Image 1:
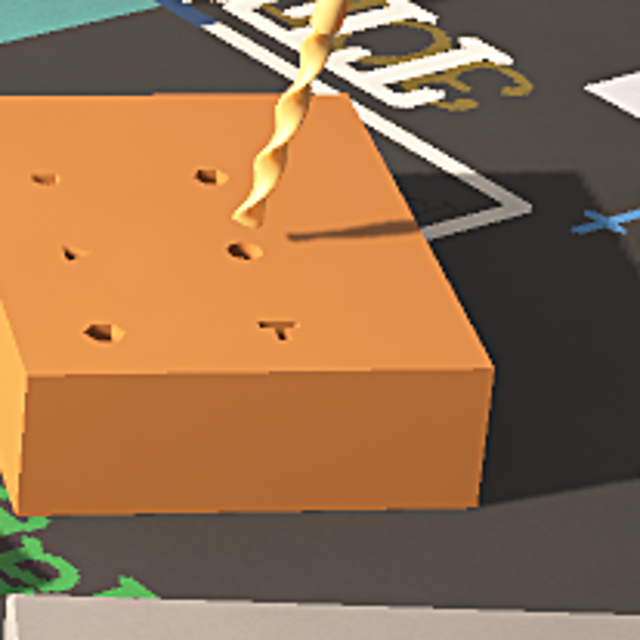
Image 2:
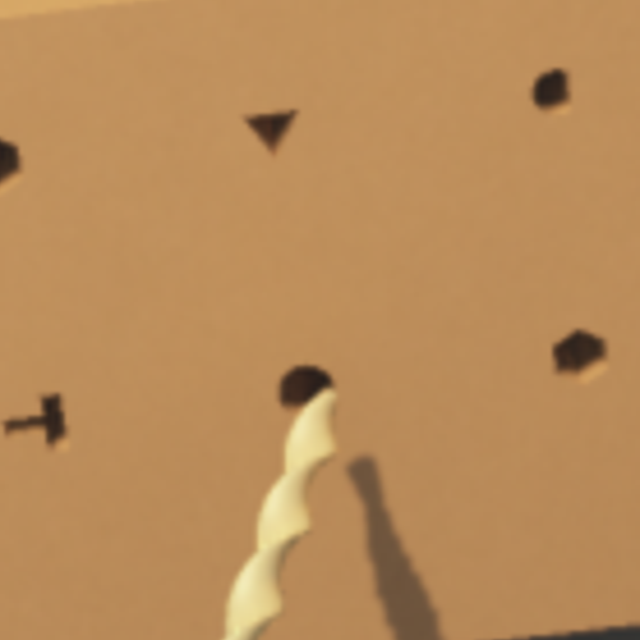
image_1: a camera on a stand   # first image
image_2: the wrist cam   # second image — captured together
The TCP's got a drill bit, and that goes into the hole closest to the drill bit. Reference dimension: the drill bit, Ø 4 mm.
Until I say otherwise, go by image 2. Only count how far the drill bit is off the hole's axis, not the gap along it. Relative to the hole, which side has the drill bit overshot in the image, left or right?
Right
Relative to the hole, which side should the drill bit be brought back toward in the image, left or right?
Left
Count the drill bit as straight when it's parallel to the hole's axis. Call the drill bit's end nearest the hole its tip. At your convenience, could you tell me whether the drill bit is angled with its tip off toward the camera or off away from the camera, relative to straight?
Toward
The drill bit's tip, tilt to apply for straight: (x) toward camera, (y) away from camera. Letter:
y
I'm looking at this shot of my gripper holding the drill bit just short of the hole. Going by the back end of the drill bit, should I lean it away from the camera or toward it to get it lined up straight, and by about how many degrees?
Toward the camera, 9°
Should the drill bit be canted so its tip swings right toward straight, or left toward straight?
Left
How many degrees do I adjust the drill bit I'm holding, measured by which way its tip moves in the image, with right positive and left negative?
-16°
